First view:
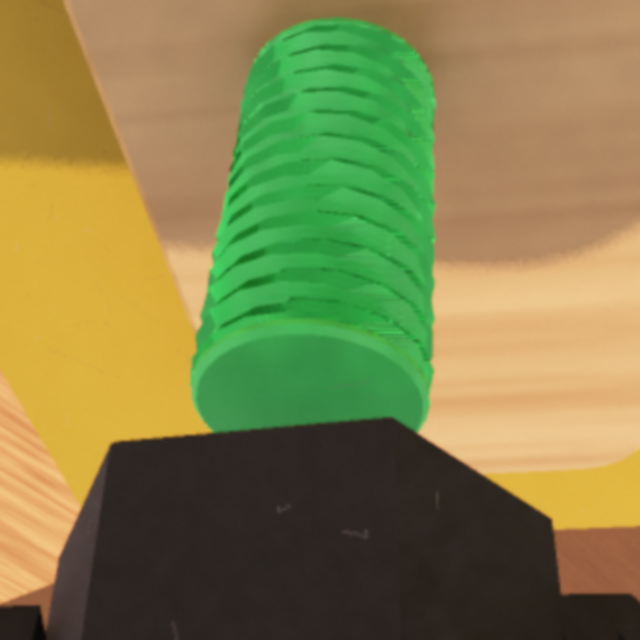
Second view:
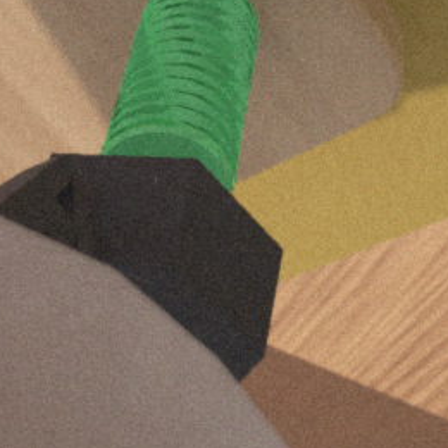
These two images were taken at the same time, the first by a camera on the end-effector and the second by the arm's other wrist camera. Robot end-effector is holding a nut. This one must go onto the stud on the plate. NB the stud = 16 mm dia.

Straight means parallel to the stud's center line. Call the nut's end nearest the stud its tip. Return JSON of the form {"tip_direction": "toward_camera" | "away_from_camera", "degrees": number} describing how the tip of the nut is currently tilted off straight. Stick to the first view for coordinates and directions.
{"tip_direction": "toward_camera", "degrees": 5}
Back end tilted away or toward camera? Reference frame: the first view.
away
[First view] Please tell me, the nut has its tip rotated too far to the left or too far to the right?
Too far to the left.
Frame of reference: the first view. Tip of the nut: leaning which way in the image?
Left
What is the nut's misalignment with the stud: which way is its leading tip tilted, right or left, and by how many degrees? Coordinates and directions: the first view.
Left, 4 degrees
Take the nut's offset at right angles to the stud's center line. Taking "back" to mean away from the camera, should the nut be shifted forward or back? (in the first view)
forward
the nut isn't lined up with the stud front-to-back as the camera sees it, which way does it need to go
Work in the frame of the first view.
forward, toward the camera
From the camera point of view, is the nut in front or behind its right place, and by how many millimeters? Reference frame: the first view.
Behind, 0.8 mm
